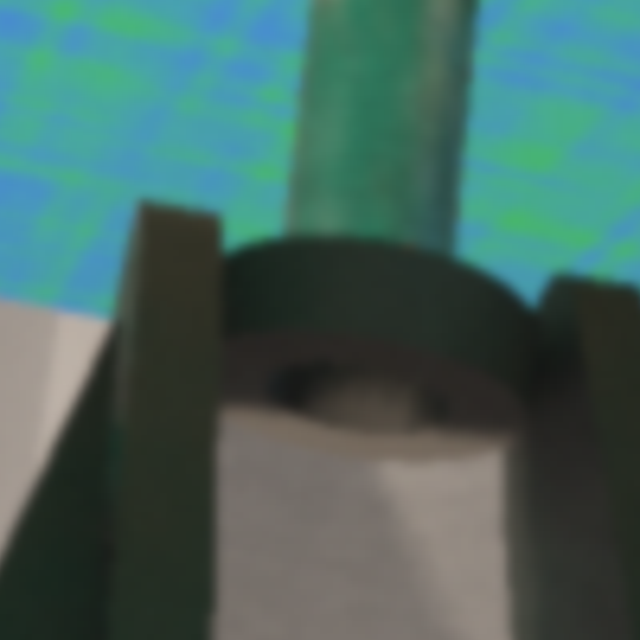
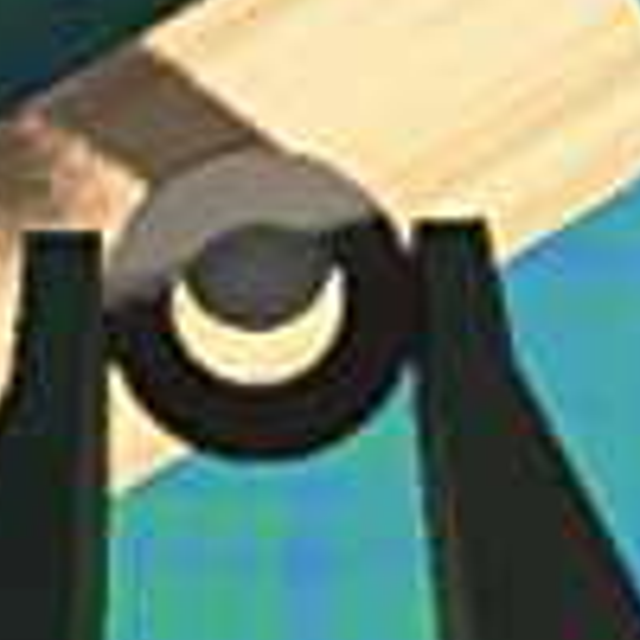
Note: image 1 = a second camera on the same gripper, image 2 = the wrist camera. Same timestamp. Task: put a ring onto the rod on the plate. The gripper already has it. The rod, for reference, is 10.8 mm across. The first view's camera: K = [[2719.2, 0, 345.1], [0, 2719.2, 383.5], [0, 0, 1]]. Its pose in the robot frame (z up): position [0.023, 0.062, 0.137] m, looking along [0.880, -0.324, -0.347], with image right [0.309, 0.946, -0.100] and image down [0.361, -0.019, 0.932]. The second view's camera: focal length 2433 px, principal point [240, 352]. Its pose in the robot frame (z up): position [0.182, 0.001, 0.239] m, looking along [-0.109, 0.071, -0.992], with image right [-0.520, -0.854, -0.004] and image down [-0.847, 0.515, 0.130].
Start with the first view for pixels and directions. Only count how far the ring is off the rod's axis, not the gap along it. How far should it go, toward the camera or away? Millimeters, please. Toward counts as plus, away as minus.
-2.8 mm
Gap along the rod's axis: 0.6 mm
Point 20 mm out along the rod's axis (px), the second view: [257, 286]
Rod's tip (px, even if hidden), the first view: [361, 311]
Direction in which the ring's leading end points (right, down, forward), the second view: [-0.04, -0.13, 0.99]
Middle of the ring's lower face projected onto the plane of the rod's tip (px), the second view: [257, 297]
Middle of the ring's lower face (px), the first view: [370, 305]
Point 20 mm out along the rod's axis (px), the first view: [328, 626]
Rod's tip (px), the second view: [256, 255]
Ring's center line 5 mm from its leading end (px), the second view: [260, 307]
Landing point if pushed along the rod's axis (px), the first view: [371, 295]
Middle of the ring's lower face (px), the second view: [257, 298]
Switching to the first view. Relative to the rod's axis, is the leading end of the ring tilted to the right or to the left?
Right
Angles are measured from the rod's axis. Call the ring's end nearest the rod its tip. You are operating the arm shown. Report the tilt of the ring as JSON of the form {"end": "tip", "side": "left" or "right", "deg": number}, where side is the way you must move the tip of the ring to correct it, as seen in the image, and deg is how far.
{"end": "tip", "side": "left", "deg": 2.7}
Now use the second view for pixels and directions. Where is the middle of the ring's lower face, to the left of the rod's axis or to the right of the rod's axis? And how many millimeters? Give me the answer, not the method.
Right, 0.1 mm
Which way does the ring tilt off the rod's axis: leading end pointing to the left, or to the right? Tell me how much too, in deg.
Left, 2.7 deg
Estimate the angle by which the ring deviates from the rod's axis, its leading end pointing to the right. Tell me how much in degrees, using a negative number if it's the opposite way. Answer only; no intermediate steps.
-2.7
